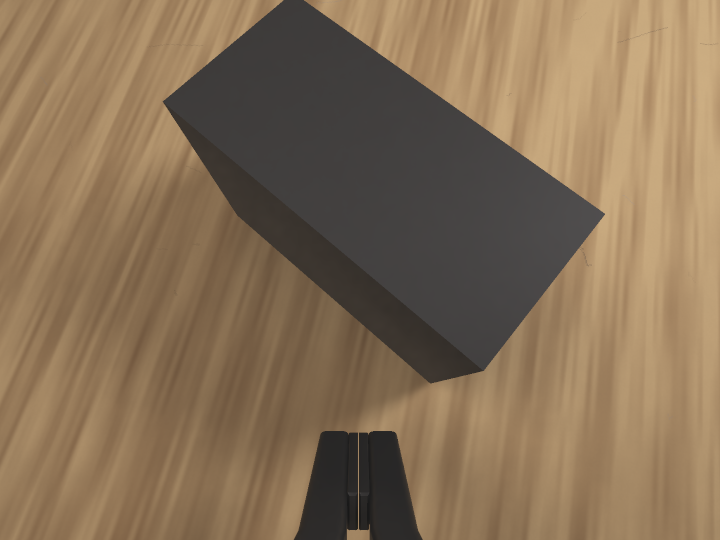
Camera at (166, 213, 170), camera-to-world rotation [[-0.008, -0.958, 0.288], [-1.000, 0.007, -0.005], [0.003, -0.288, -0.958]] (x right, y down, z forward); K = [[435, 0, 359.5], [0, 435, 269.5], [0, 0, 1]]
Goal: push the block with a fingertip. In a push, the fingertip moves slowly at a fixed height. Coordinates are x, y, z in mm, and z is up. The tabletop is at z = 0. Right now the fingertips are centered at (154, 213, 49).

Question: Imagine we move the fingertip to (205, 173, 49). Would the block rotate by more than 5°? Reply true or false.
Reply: true
